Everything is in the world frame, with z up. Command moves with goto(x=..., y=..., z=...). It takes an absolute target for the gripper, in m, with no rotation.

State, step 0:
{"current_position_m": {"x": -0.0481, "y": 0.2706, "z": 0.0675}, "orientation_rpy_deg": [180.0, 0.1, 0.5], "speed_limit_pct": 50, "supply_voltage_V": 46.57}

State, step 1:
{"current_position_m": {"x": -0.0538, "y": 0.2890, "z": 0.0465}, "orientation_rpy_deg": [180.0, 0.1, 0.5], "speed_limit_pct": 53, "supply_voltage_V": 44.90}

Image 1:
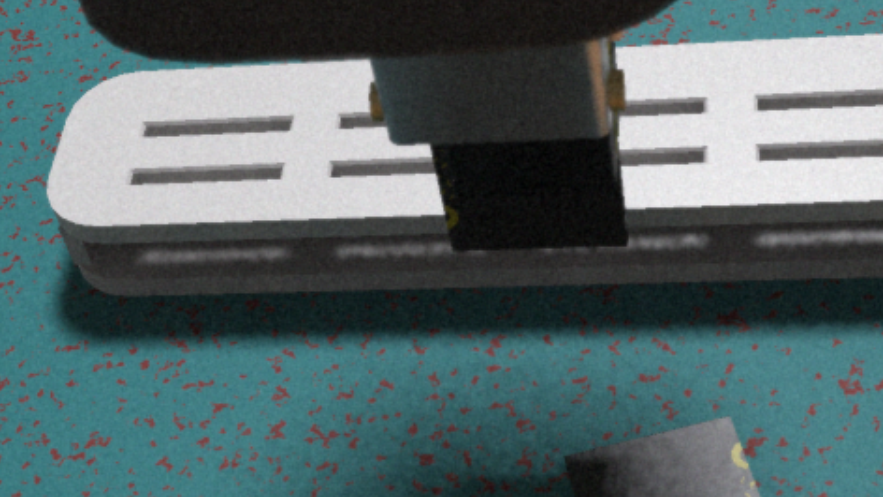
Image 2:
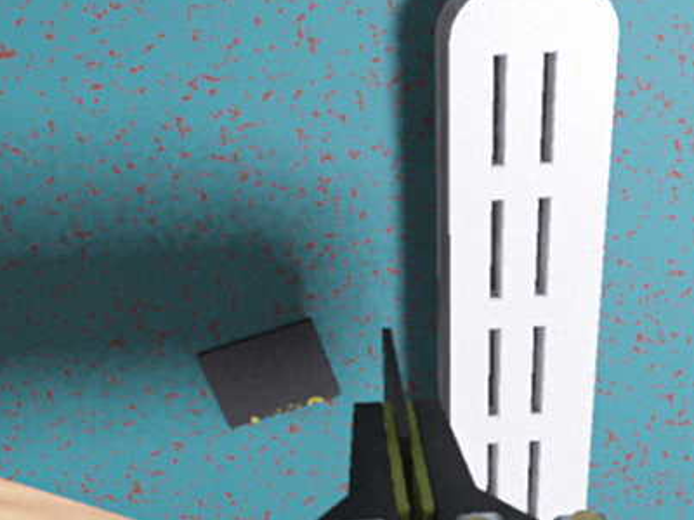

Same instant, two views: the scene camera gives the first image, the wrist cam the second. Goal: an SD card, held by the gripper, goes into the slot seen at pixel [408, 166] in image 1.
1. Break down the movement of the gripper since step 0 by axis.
{"x": -0.0057, "y": 0.0184, "z": -0.0210}
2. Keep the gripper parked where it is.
goto(x=-0.0538, y=0.2890, z=0.0465)
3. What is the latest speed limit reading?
53%
